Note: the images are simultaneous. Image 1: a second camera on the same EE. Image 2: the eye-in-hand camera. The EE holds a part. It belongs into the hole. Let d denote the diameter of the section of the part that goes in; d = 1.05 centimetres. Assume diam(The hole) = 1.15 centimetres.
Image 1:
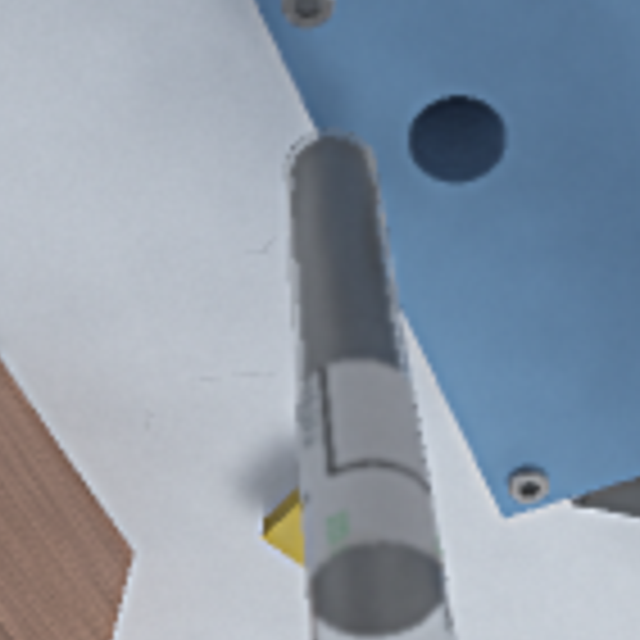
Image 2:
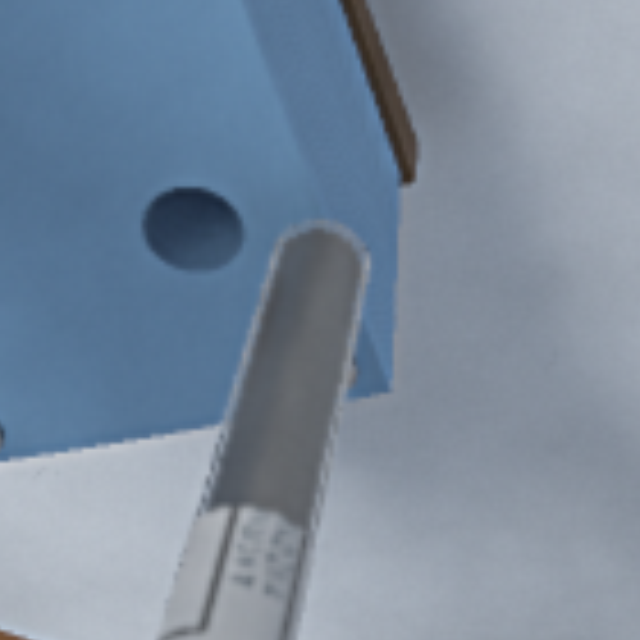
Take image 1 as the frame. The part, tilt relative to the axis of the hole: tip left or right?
Left
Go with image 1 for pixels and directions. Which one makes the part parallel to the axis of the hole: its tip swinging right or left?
Right
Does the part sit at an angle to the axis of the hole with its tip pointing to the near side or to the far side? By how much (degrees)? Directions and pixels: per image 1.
Near side, 0.2°
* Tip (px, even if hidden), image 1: [330, 164]
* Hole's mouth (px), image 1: [457, 140]
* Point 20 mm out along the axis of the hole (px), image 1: [469, 230]
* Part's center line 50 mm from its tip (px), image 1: [361, 452]
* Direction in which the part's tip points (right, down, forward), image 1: [-0.14, -0.58, 0.80]
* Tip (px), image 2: [322, 255]
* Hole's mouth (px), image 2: [193, 230]
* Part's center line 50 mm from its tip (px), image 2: [236, 603]
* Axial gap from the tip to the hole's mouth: 3.9 mm
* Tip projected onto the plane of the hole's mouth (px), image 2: [325, 235]
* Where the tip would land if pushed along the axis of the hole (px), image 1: [330, 148]
